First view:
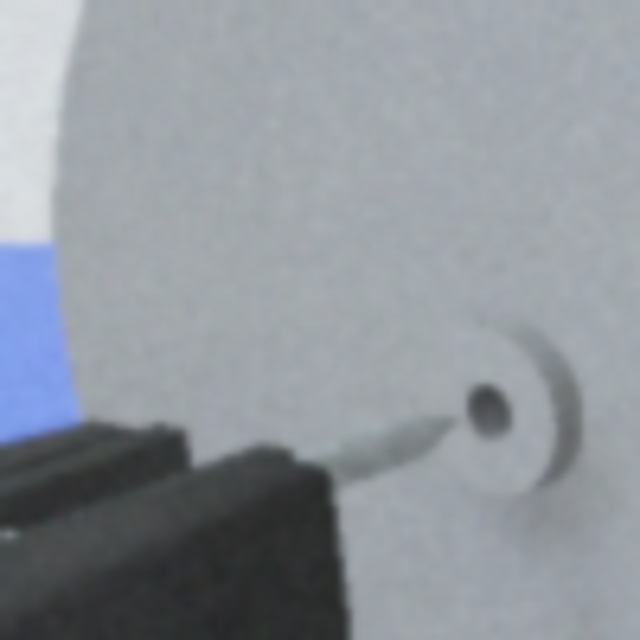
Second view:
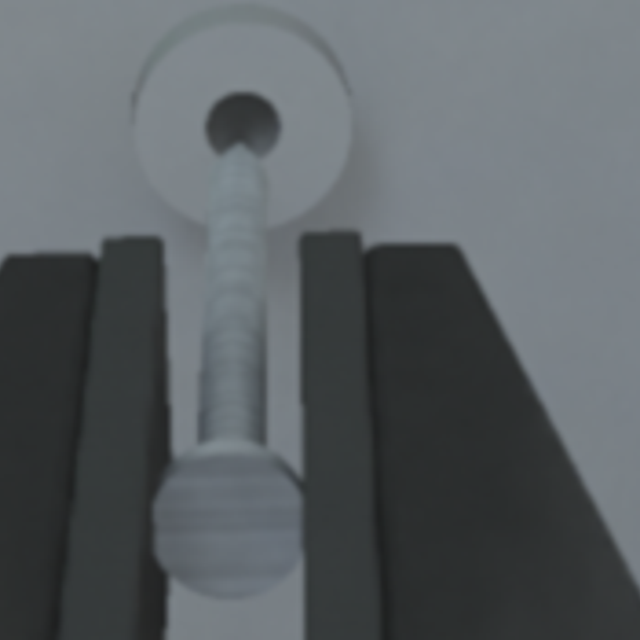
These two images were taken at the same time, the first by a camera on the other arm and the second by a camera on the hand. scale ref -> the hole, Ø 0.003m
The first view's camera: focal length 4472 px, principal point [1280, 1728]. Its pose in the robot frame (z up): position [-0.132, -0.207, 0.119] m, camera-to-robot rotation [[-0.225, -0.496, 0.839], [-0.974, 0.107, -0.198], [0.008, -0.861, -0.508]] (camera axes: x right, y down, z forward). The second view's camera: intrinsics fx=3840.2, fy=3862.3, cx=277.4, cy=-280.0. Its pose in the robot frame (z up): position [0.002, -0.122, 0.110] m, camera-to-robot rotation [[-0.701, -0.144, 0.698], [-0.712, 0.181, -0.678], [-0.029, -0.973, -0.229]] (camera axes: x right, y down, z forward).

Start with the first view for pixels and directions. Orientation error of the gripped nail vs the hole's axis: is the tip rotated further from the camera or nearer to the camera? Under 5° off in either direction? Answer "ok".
ok

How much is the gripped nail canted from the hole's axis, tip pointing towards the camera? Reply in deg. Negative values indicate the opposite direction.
+3
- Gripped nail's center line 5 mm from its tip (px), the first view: [391, 445]
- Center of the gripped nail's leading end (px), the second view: [239, 146]
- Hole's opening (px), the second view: [243, 127]
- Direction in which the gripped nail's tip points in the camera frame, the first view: [0.52, -0.46, 0.72]
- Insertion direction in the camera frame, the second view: [-0.03, -0.23, 0.97]
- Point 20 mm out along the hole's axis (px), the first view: [230, 501]
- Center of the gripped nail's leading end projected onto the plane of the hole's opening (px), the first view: [486, 410]
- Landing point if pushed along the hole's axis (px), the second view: [238, 125]
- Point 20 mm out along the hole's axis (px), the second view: [256, 322]
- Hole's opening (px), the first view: [489, 412]

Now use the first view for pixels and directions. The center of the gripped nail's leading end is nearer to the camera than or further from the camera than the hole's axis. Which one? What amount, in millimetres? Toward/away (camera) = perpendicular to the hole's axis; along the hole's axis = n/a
Further, 0.2 mm
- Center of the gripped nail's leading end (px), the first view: [456, 420]
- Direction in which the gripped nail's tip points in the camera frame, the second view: [0.00, -0.27, 0.96]

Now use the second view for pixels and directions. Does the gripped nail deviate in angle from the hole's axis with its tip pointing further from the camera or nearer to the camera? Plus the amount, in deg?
Nearer, 2°

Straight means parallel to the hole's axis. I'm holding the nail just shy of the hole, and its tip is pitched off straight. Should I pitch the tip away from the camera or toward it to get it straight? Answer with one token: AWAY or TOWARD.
AWAY
